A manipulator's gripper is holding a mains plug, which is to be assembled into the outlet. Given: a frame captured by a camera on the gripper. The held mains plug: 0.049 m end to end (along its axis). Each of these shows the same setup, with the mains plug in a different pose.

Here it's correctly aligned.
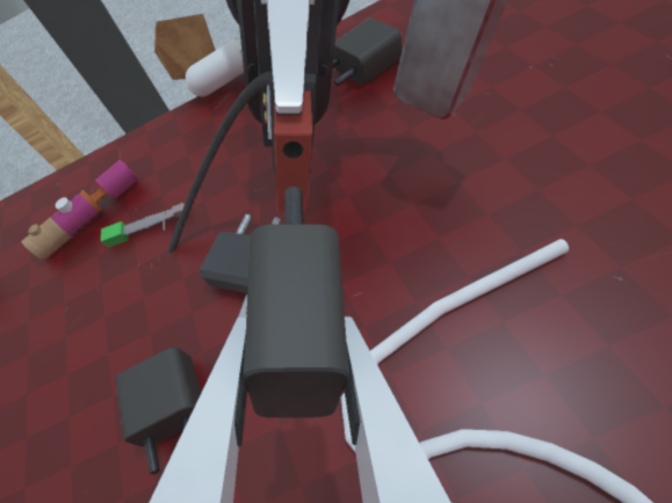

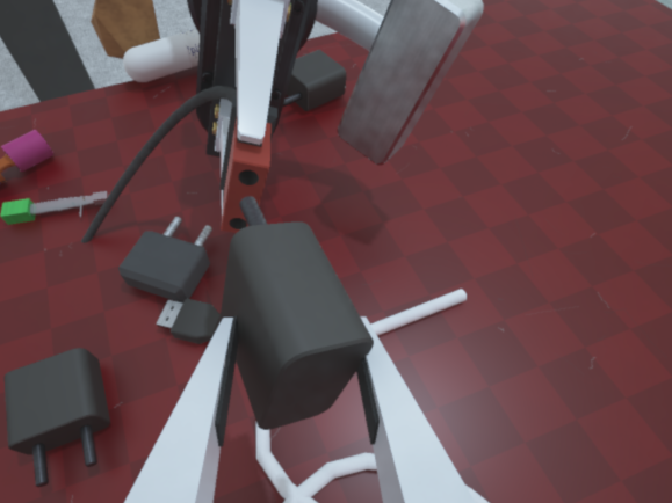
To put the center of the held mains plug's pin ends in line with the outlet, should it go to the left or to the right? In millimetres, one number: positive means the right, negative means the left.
0
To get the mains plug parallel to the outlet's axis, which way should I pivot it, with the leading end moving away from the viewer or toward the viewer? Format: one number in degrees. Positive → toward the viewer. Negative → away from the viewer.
7.7
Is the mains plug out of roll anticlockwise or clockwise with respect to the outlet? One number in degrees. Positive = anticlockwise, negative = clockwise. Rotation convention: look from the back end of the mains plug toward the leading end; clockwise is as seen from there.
0.8
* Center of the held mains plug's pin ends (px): (242,230)
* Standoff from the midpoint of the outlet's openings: 12 mm

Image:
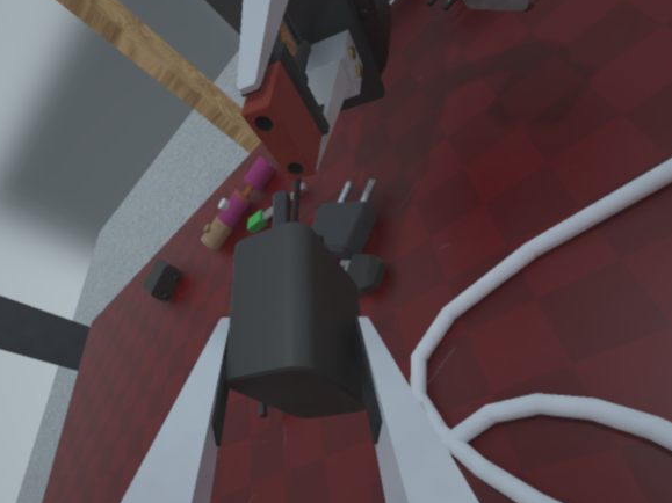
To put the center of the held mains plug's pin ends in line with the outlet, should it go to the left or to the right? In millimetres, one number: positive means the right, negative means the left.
-9
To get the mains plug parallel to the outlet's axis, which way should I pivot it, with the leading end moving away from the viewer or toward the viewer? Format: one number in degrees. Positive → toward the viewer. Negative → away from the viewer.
7.6
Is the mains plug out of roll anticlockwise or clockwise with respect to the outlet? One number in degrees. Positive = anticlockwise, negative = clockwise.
0.5
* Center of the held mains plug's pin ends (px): (299,218)
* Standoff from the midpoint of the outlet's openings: 28 mm

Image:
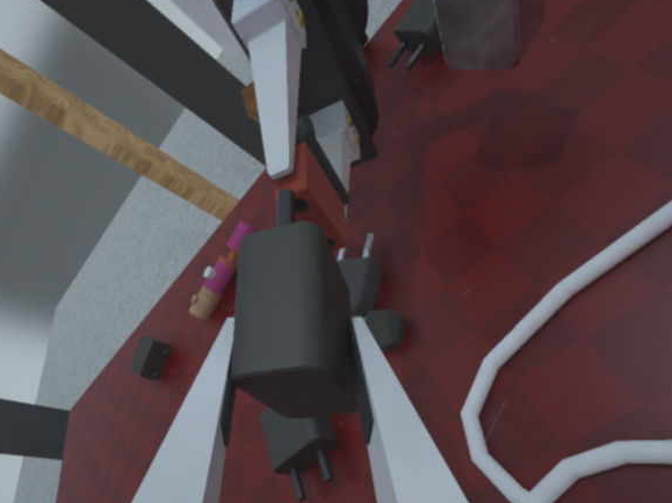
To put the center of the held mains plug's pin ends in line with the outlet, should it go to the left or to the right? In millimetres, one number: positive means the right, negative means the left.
4
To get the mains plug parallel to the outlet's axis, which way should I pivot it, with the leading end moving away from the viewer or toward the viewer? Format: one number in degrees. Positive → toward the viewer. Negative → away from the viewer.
0.0
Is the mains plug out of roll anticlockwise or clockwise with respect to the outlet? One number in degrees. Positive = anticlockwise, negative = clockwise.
-9.1
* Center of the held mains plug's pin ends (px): (298,218)
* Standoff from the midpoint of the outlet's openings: 4 mm

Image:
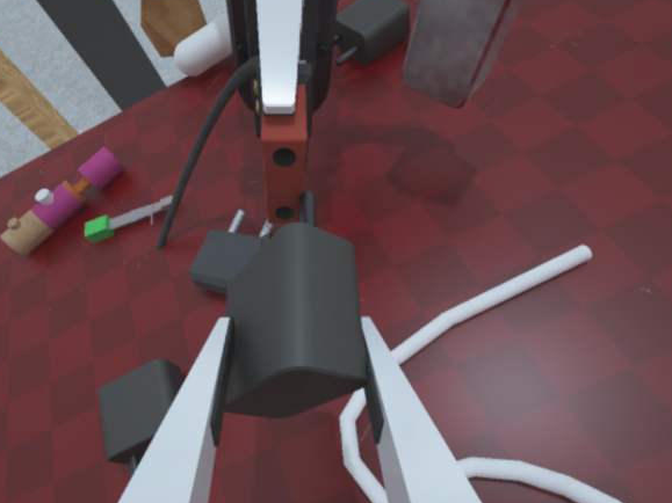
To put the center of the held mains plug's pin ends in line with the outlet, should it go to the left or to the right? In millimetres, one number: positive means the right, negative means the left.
0
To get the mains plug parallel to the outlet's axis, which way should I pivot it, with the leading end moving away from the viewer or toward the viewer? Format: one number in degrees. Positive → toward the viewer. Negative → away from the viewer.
2.9
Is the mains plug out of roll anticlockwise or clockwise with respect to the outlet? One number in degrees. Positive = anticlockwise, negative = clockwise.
-31.8
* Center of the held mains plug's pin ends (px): (286,217)
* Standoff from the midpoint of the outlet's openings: 1 mm

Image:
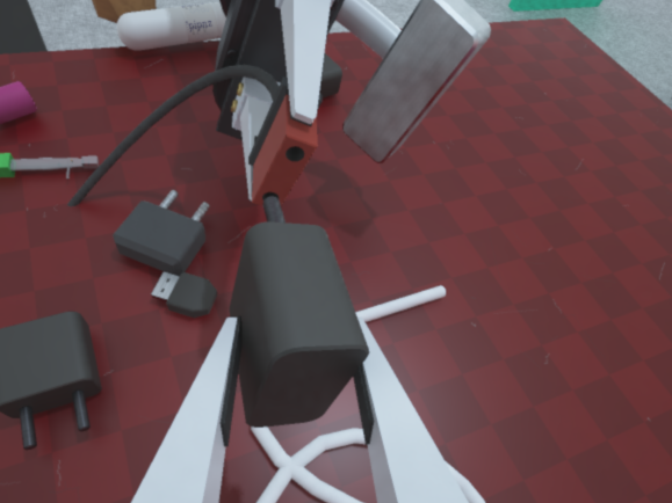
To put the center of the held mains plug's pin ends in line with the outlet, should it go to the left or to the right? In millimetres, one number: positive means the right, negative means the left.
5
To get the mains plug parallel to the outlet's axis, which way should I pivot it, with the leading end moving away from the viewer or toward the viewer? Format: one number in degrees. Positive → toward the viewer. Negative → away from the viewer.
8.0
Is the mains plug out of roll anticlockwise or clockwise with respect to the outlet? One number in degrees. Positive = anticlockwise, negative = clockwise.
8.4
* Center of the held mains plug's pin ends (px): (263,230)
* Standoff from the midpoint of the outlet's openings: 22 mm

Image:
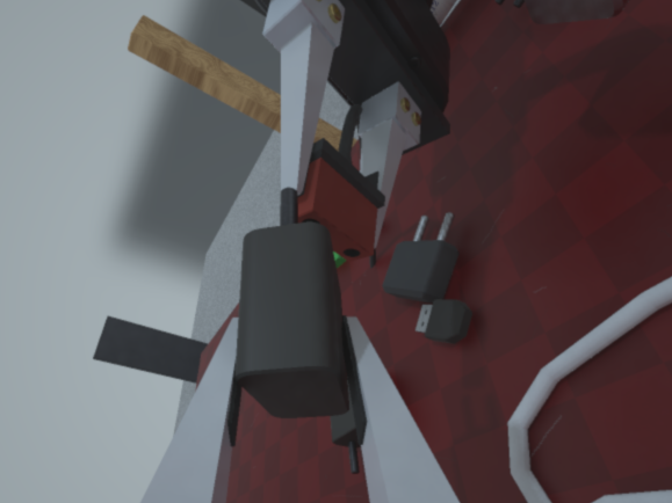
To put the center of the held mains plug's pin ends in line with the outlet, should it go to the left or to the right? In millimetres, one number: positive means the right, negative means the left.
11
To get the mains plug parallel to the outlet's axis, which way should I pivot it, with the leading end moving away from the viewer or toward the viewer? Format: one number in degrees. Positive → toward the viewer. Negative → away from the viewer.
9.0
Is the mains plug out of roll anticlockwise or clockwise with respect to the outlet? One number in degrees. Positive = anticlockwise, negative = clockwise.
-32.8
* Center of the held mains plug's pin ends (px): (296,218)
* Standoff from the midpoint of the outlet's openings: 3 mm

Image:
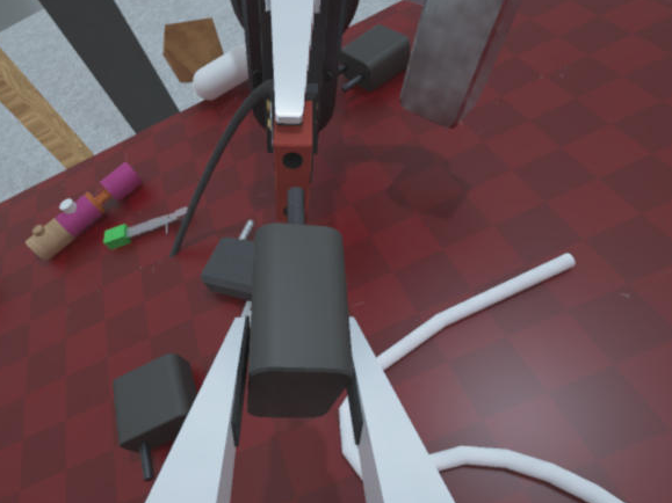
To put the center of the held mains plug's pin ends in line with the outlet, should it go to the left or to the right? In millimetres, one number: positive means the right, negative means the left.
0
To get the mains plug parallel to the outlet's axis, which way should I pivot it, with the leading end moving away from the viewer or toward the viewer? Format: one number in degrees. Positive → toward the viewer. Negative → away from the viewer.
-0.2
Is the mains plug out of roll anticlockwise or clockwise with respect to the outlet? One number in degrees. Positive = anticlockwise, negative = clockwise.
-5.9
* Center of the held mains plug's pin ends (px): (291,217)
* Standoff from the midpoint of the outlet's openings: 11 mm
